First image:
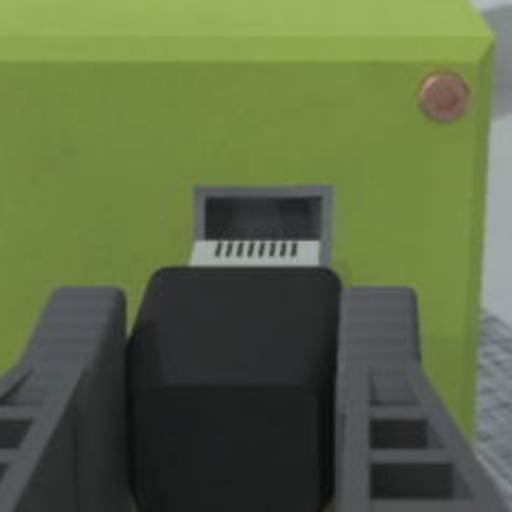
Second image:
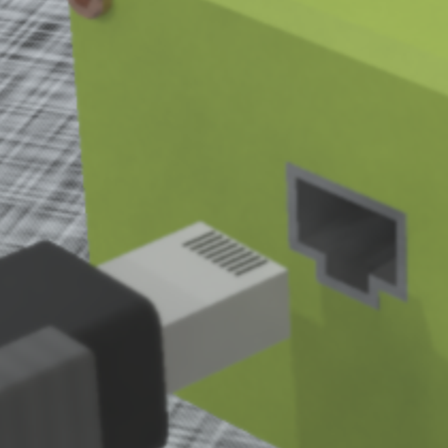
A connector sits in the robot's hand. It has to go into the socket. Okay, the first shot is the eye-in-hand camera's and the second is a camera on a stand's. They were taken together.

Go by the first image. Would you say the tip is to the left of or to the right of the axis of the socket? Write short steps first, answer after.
Tip at [258, 273], socket at [263, 228]
Gap along the axis ≈ 11.7 mm
Pushed straight in, it lands at [252, 225]
Its miss has a component of 9.8 px to the left
Scale that way ≈ 9.92 px/mm
Offset = 9.8 / 9.92 = 1.0 mm
Answer: left
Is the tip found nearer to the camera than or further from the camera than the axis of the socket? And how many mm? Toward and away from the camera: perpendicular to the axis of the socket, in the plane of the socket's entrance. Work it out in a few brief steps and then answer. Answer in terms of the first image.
The first image: tip at [258, 273], socket at [263, 228]
The second image: tip at [247, 277], socket at [346, 231]
Let g be the gap along the axis, d the offset away from the first image's camera, and s the offset to the right in the first image
s ≈ -1.0 mm
In the first image it looks 4.1 mm out along the axis: 0.39 g + 0.92 d + 0.01 s = 4.1
In the second image it looks 9.4 mm out along the axis: 0.77 g + 0.36 d - 0.52 s = 9.4
Solving: g = 11.8 mm, d = -0.5 mm
Answer: nearer, 0.5 mm
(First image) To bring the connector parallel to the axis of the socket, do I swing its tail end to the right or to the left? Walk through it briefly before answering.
Tip at [258, 273]
30 mm back along its center line: [231, 430]
If it were straight, that would be at [278, 438]
The difference has a component of 45.4 px to the left
At about 13.27 px/mm, that's 45.4 / 13.27 = 3.4 mm
Its tail end leans asin(3.4 / 30) = 7° that way, so its tip points to the right
Answer: right
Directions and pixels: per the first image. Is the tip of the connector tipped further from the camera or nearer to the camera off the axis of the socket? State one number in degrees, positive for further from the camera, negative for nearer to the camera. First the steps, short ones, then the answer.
Tip at [258, 273]
30 mm back along its center line: [231, 430]
If it were straight, that would be at [278, 438]
The difference has a component of 13.6 px nearer to the camera
At about 11.96 px/mm, that's 13.6 / 11.96 = 1.1 mm
Its tail end leans asin(1.1 / 30) = 2° that way, so its tip points further from the camera
Answer: 2
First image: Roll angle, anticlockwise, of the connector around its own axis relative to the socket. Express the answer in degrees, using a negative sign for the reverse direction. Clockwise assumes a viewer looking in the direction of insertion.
2
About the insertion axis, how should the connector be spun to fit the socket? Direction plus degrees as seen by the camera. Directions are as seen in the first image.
CW 2°
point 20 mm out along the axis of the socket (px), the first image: [274, 316]
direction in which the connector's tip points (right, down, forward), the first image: [0.00, -0.19, 0.98]
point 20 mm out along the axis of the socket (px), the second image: [188, 326]
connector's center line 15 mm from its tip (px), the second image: [108, 341]
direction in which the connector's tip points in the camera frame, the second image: [0.74, -0.35, 0.57]
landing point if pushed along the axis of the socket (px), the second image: [337, 223]
